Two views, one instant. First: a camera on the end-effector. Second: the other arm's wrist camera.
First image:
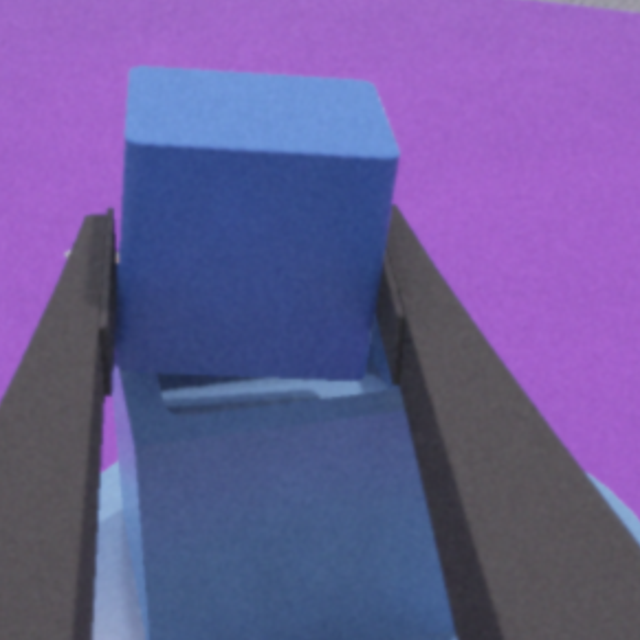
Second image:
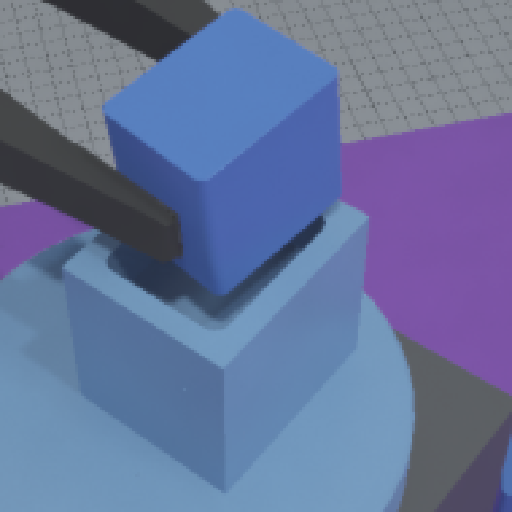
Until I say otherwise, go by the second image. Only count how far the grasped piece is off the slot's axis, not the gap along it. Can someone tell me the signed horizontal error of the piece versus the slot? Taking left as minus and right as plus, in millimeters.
+4 mm
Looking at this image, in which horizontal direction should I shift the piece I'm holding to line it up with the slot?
To the left.
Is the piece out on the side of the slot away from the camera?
Yes
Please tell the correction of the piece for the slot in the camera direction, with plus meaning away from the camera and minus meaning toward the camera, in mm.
-5 mm
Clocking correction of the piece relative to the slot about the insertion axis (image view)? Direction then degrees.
CCW 8 deg
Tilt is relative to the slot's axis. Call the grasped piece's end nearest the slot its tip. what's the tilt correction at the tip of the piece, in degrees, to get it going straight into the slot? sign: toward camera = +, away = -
+4°
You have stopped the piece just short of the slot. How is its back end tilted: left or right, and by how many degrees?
Left, 5°
